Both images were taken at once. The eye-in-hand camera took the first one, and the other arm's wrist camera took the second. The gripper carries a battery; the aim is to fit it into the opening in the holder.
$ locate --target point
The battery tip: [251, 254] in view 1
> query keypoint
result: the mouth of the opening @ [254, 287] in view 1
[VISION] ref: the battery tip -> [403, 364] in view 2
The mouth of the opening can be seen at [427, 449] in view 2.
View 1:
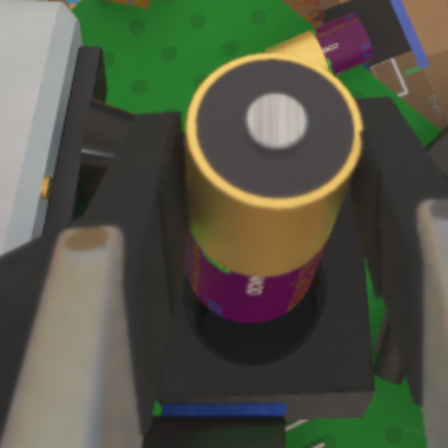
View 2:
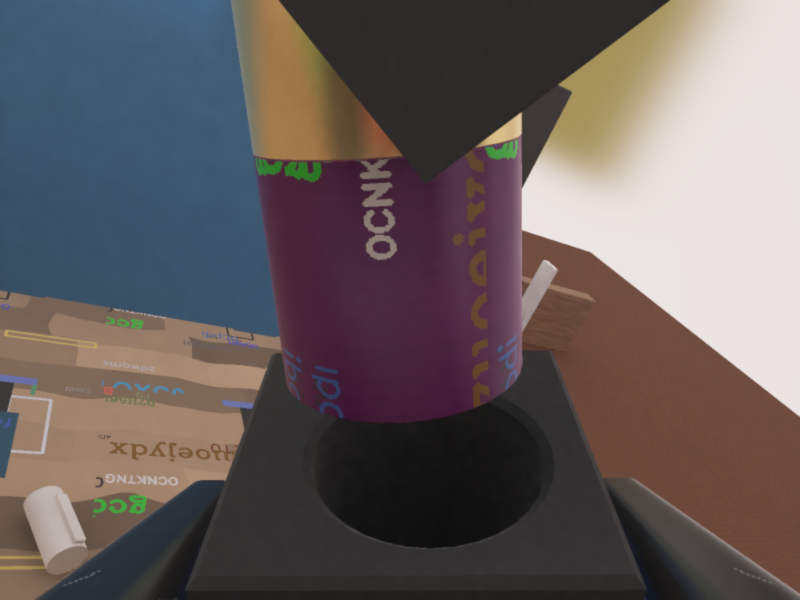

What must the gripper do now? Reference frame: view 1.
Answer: Swing the battery's back end 7° left, pivoting on its leading end. Shift the battery 2.7 mm toward the camera. Then guide it straight in.
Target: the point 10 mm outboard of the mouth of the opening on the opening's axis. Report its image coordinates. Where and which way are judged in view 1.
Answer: [252, 272]
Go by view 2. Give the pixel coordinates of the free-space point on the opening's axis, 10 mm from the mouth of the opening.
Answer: [427, 380]
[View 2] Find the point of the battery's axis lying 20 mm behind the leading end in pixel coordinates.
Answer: [390, 185]
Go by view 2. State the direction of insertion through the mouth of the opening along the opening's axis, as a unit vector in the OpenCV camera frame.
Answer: [0.02, 0.89, 0.45]
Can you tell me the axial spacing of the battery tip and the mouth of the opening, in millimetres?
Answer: 12.3 mm
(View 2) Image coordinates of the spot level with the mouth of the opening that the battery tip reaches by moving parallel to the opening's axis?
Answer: [405, 451]
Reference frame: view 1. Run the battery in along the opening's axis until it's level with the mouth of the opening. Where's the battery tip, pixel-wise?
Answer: [253, 274]
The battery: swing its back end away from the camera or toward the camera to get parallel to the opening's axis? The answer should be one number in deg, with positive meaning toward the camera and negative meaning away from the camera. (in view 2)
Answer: 7
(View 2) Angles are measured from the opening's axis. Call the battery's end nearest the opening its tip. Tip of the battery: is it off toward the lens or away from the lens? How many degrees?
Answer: Toward the lens, 7°
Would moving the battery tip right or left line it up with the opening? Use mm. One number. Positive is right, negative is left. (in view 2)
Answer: 2.7
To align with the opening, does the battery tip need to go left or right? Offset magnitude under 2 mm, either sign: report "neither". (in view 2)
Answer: right
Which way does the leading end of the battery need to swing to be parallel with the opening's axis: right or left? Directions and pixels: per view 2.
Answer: left
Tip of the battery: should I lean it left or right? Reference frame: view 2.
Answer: Left.
